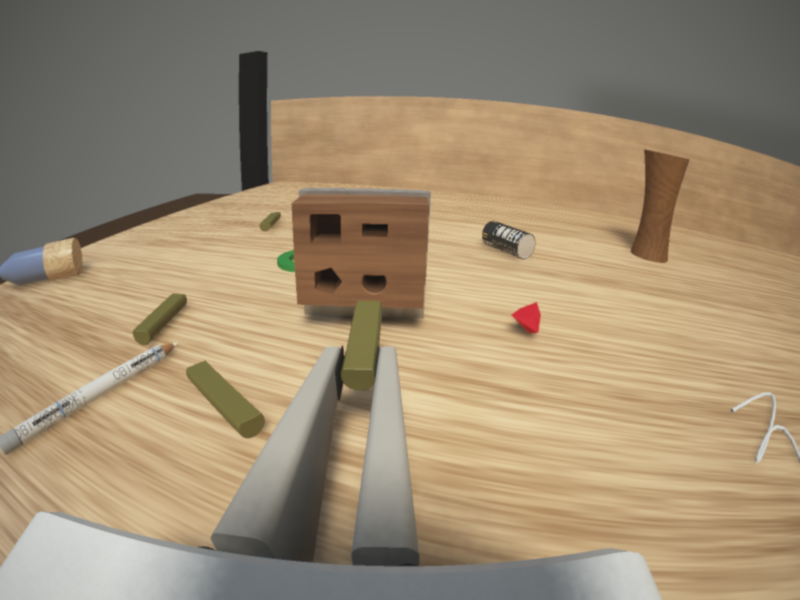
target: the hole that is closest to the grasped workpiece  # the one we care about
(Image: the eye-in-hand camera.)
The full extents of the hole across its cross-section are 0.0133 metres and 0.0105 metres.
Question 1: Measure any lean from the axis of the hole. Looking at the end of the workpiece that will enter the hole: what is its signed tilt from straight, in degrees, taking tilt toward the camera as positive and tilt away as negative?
2°
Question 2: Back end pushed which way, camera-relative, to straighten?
Toward the camera.
